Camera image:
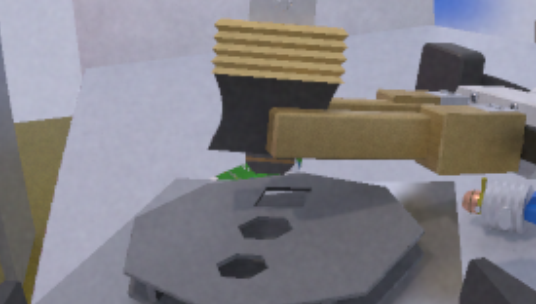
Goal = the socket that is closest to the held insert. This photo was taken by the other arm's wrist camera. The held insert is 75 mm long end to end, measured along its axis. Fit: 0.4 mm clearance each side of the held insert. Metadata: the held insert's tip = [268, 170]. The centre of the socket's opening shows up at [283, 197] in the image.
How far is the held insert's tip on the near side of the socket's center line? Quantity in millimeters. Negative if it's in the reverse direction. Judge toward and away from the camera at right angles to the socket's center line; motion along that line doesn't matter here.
-1.7

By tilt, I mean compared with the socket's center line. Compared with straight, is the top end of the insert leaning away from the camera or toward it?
Away

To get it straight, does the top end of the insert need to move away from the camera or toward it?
Toward

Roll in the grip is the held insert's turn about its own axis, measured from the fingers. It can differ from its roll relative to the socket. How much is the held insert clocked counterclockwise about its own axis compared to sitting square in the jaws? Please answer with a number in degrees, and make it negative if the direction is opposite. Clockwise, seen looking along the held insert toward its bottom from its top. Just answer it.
-12

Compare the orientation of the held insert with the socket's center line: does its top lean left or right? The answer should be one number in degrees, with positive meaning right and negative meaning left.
+10

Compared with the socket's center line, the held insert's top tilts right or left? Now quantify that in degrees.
10 deg right
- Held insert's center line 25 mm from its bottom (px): [273, 112]
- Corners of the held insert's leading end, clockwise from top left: [254, 165], [282, 167], [283, 175], [253, 172]
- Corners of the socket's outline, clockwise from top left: [266, 186], [312, 187], [302, 207], [253, 206]
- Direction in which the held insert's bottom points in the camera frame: [-0.08, 1.00, 0.04]
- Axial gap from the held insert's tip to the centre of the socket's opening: 12.3 mm
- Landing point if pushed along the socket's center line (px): [270, 196]
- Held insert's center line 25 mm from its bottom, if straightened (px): [263, 113]
